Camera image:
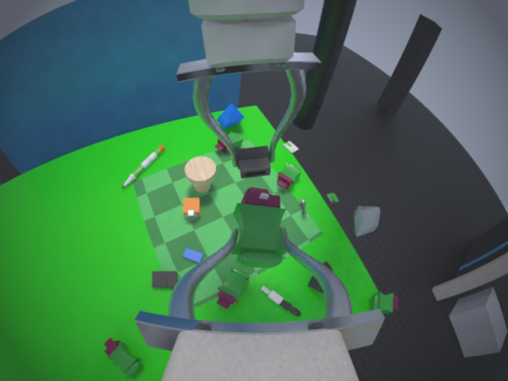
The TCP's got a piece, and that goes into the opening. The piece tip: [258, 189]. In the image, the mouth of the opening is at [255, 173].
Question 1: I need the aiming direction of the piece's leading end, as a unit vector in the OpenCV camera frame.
[0.00, -0.83, 0.55]
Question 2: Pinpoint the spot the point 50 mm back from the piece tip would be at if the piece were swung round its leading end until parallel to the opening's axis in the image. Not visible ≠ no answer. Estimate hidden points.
[269, 250]
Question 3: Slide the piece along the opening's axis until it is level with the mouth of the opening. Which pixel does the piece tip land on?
[255, 170]
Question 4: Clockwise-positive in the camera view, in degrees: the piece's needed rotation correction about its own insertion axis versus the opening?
-15.7°
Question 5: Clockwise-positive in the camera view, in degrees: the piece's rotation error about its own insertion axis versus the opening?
15.7°
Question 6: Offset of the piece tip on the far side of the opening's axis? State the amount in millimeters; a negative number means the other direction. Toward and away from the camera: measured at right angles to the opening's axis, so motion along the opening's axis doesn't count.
-4
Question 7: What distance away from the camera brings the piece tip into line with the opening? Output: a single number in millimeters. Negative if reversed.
4
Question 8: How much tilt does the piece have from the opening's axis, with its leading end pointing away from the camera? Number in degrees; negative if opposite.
4.5
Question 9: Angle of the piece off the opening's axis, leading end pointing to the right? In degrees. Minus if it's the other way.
7.7
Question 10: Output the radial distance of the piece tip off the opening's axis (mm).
4 mm
